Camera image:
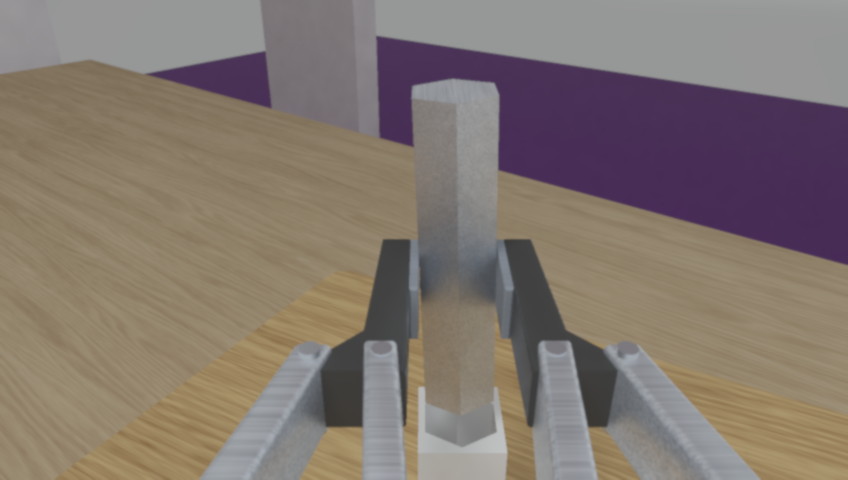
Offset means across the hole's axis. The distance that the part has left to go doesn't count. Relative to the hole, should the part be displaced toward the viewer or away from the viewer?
Toward the viewer
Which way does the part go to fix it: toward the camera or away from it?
Toward the camera, 1 mm.
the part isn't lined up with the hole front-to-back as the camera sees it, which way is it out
back, away from the camera
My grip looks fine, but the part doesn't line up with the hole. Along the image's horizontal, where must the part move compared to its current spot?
To the right of it.
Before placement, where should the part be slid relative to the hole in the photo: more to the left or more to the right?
It should be slid more to the right.
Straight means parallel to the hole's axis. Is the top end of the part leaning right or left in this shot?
Left.
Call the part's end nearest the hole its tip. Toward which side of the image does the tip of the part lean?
Right
